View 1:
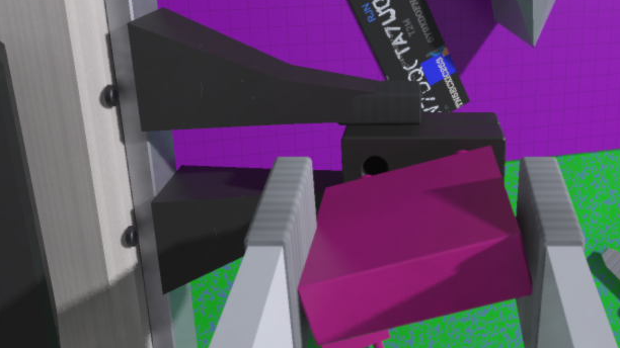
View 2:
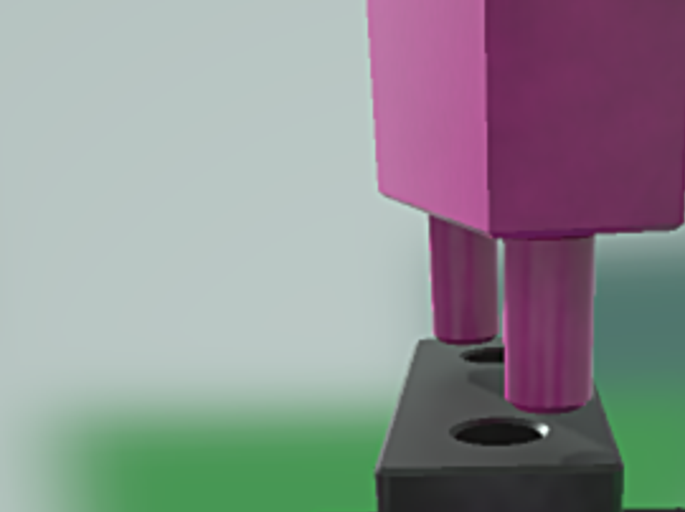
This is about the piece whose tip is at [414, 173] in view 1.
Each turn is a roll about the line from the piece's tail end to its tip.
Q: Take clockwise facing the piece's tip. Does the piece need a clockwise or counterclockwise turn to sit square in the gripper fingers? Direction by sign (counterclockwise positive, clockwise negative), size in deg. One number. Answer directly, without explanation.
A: 15
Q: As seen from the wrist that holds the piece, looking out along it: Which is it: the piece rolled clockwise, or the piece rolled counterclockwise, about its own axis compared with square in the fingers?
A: Counterclockwise
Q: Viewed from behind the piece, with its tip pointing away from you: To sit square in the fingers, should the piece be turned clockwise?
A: Yes
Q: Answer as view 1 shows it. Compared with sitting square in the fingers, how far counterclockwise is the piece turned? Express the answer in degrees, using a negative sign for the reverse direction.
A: 15
